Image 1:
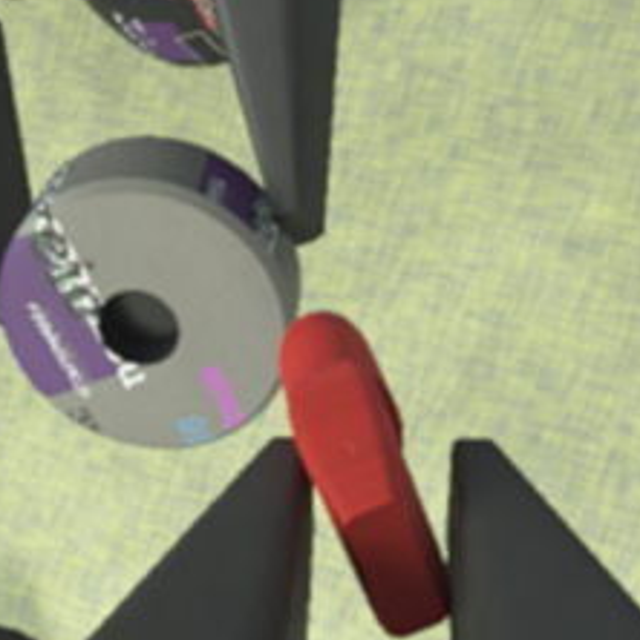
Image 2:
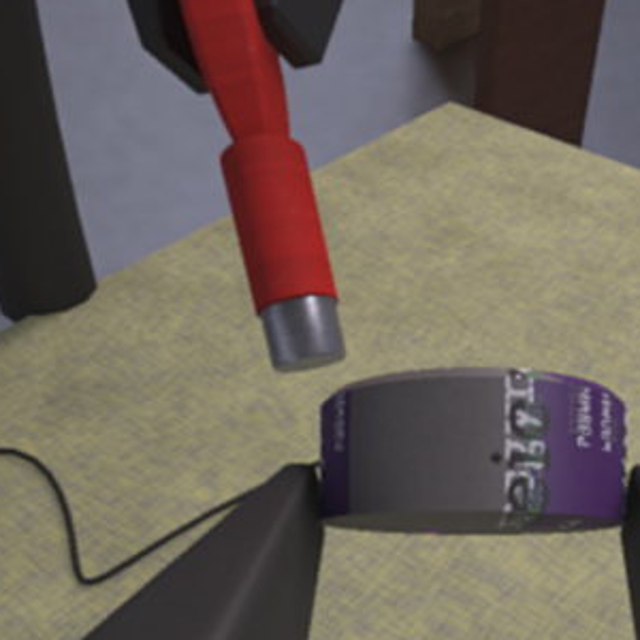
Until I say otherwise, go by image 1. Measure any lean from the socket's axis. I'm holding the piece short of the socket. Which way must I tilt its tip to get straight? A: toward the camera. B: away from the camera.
A
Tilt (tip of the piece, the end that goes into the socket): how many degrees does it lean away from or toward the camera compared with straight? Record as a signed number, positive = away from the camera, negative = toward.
14°
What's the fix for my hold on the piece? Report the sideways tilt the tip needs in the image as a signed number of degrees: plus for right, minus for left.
5°
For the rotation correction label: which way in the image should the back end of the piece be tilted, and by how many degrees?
Left, 5°
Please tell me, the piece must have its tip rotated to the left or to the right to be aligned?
To the right.
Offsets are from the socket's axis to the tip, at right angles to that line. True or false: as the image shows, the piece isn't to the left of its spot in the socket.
True
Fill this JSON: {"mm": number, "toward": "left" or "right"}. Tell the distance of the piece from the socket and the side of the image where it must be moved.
{"mm": 24.0, "toward": "left"}
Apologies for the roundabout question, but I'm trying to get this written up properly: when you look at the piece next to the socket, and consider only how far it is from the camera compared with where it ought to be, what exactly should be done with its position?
Move it farther from the camera
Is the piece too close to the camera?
Yes.
